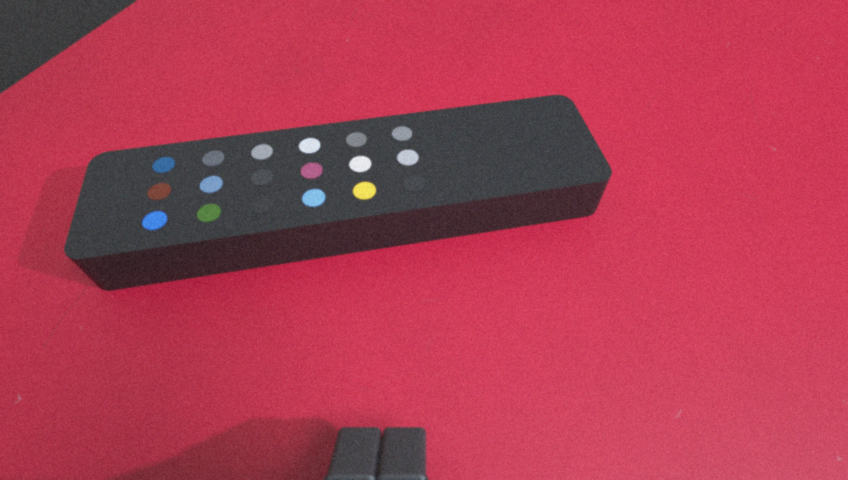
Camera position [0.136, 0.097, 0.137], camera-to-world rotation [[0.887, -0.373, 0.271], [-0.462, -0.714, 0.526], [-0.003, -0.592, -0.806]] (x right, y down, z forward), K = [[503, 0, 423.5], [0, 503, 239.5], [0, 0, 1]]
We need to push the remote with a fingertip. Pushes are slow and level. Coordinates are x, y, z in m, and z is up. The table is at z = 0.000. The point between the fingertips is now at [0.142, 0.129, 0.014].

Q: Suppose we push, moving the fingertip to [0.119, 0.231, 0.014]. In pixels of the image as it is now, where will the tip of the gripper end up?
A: [188, 191]

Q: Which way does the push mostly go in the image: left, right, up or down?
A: up

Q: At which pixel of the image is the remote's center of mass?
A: [351, 184]

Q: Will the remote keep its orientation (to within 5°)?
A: No.

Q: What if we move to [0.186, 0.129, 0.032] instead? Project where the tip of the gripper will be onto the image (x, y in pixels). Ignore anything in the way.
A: [551, 333]

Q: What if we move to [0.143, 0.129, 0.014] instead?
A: [388, 443]

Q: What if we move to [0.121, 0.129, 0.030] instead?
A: [280, 476]
